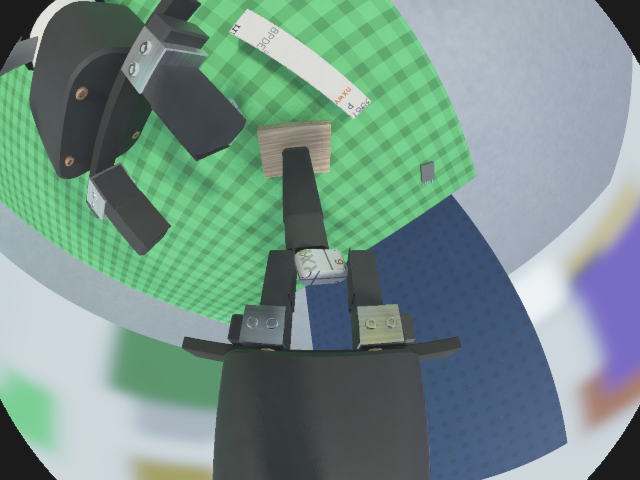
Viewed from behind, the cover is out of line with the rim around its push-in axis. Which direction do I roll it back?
Counterclockwise
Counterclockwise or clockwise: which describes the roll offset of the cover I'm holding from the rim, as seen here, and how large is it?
Clockwise, 22°.
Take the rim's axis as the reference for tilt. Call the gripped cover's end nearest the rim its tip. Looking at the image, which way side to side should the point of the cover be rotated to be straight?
Right
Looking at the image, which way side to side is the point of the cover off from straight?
Left
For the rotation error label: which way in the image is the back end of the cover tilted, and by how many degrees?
Right, 10°
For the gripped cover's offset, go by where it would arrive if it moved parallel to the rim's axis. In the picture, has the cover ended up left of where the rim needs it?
No
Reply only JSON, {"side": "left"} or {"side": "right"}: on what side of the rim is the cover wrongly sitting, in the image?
{"side": "right"}
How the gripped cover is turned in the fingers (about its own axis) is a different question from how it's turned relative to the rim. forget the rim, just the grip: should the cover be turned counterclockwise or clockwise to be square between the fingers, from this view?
counterclockwise
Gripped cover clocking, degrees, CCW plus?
-23°
